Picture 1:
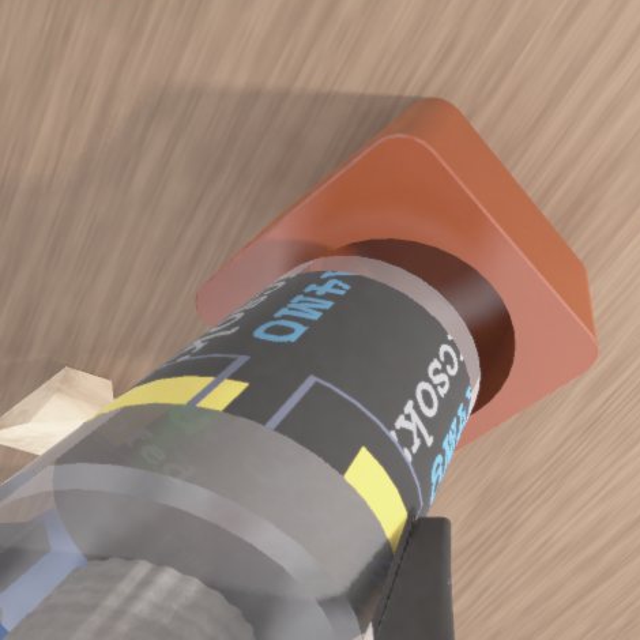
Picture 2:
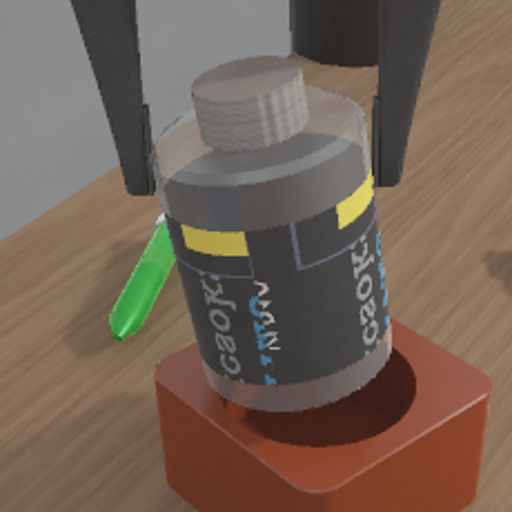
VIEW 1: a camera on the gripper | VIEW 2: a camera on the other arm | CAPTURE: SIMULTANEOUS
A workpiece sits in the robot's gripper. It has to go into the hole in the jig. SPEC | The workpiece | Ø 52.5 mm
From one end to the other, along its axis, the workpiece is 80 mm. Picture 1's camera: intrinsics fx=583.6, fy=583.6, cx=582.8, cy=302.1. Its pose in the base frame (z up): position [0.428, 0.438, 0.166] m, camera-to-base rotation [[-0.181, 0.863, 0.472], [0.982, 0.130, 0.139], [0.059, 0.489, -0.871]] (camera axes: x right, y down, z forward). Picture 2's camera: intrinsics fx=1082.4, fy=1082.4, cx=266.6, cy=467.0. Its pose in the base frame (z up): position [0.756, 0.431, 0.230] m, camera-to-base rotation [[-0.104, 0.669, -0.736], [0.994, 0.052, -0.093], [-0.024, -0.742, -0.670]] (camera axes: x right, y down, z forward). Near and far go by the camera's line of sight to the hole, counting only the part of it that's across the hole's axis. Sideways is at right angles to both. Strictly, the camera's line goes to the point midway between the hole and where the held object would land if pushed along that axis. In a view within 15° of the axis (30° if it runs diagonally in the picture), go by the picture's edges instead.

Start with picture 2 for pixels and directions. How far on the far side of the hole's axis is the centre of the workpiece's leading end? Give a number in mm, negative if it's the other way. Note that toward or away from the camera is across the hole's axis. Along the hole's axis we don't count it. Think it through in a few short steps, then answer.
Picture 2: leading end at (298, 358), hole at (317, 382)
Picture 1: leading end at (372, 356), hole at (402, 342)
Let g be the gap along the axis, d the offset away from picture 2's camera, and s the offset to the right in picture 2
s ≈ -5.2 mm
In picture 2 it looks 6.6 mm out along the axis: 0.79 g + 0.61 d + 0.01 s = 6.6
In picture 1 it looks 5.1 mm out along the axis: 0.58 g - 0.77 d - 0.27 s = 5.1
Solving: g = 7.7 mm, d = 1.0 mm
Answer: 1.0

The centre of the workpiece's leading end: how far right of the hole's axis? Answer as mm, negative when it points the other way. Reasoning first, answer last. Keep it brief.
Leading end at (298, 358), hole at (317, 382)
Gap along the axis ≈ 7.7 mm
Pushed straight in, it lands at (298, 380)
Its miss has a component of 18.3 px left
Scale that way ≈ 3.54 px/mm
Offset = 18.3 / 3.54 = 5.2 mm
Answer: -5.2

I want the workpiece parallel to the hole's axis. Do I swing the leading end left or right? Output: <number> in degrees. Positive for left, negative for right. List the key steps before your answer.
Leading end at (298, 358)
50 mm back along its center line: (267, 194)
If it were straight, that would be at (297, 194)
The difference has a component of 30.3 px left
At about 4.02 px/mm, that's 30.3 / 4.02 = 7.5 mm
Its tail end leans asin(7.5 / 50) = 9° that way, so its leading end points right
Answer: 9

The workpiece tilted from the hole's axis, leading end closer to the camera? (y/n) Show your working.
If it were straight, the workpiece would be seen about 54° from end-on
It's seen about 56° from end-on
Its tail end leans 56 - 54 = 2° farther from the camera, so its leading end points closer to the camera
Answer: yes
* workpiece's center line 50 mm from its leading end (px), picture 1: (243, 522)
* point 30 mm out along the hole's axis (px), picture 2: (317, 291)
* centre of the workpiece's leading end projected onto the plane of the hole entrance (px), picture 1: (380, 338)
